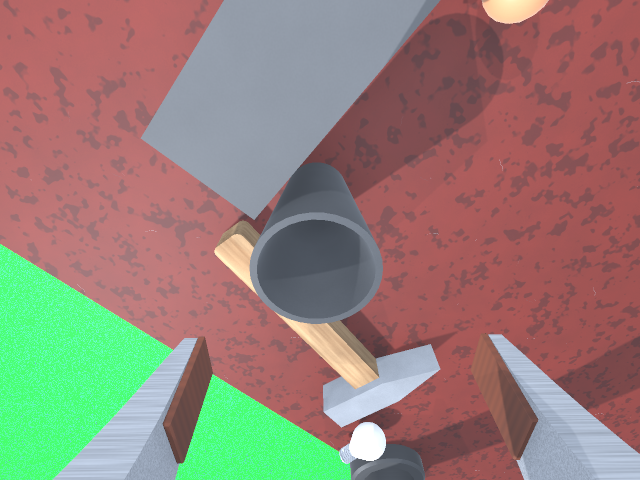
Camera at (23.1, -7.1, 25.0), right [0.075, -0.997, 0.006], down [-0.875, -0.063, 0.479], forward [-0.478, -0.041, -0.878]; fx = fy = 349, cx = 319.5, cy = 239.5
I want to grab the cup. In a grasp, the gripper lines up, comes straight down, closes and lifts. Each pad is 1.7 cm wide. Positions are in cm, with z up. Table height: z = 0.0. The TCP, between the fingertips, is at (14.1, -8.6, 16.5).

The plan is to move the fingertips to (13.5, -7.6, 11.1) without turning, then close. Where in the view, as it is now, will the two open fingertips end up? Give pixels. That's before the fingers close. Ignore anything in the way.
(220, 275) and (407, 273)

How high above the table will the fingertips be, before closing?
11.1 cm

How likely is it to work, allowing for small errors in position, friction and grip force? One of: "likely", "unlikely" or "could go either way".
could go either way
